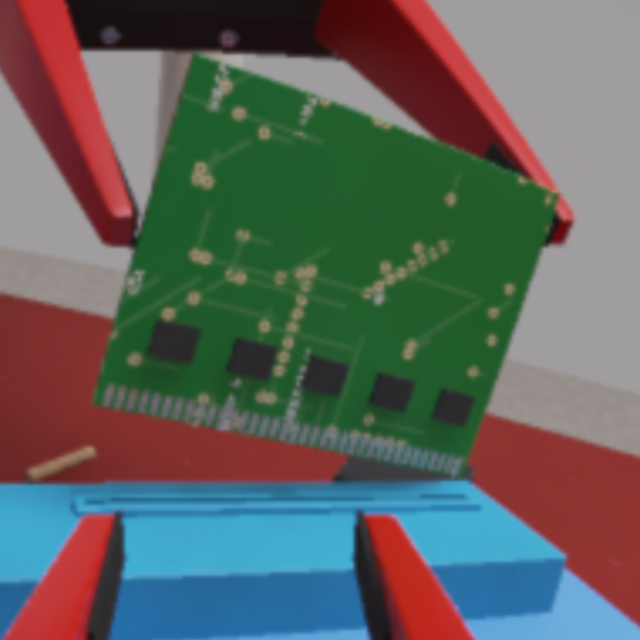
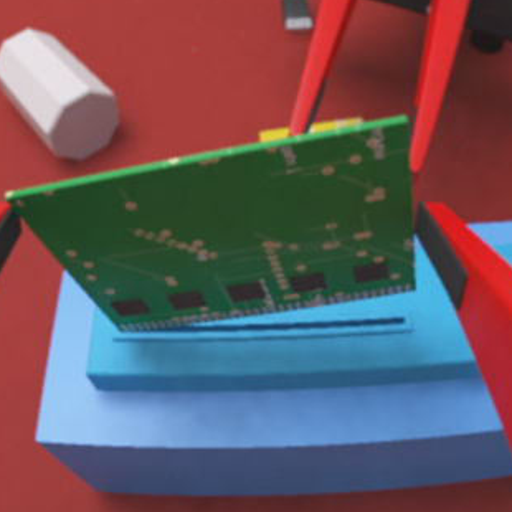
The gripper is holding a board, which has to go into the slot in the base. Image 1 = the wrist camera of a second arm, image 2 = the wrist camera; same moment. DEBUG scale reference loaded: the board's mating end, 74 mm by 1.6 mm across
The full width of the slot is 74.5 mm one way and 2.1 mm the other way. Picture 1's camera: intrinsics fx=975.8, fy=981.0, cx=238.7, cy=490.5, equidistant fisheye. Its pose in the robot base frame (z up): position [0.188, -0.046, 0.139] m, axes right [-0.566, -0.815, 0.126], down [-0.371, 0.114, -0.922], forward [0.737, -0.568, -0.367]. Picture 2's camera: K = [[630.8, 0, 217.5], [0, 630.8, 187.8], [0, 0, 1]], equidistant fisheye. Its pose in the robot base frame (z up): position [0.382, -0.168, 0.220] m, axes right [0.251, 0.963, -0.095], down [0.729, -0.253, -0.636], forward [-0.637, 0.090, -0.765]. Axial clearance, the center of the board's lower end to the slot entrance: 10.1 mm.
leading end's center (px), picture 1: [294, 443]
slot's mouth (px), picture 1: [291, 499]
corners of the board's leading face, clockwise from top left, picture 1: [100, 404], [450, 473], [455, 476], [102, 407]
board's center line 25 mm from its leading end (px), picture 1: [338, 306]
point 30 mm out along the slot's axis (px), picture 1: [316, 333]
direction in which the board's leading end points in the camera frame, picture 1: [-0.29, 0.91, 0.29]
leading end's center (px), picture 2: [262, 312]
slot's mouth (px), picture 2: [261, 327]
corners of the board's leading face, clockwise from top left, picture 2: [127, 326], [408, 286], [409, 292], [126, 332]
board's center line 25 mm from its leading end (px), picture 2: [237, 258]
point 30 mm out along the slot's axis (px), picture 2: [256, 264]
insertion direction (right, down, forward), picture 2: [0.10, 0.64, 0.77]
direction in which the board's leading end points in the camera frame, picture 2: [0.27, 0.61, 0.74]
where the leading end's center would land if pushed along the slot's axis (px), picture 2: [264, 331]
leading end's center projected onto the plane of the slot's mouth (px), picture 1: [285, 496]

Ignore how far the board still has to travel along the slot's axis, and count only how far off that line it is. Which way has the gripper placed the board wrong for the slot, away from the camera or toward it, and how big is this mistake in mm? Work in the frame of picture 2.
Toward the camera, 1 mm.

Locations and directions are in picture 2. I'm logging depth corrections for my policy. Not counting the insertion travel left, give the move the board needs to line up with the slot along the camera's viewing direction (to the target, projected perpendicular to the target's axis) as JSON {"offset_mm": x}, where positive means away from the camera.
{"offset_mm": 1}

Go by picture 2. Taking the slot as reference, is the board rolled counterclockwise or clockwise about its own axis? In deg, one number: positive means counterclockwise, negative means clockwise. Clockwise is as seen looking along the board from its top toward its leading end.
1
